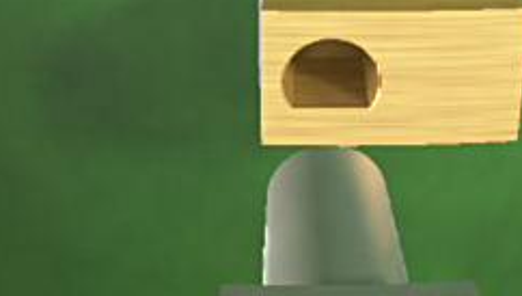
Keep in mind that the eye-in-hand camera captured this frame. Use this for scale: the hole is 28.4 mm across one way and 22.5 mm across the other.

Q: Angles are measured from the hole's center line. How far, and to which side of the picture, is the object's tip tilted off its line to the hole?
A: 2° to the left

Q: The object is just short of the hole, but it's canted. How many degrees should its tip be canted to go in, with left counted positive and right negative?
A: -2°

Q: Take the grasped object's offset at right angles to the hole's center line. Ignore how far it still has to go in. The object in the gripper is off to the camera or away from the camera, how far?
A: Away from the camera, 1.6 mm.

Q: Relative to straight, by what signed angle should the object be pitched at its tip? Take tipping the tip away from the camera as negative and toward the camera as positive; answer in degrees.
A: +5°

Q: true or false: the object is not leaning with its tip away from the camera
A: false

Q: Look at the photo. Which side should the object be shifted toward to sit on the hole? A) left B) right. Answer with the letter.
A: B

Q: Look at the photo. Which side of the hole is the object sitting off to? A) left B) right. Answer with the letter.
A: A

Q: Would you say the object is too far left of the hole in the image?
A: Yes
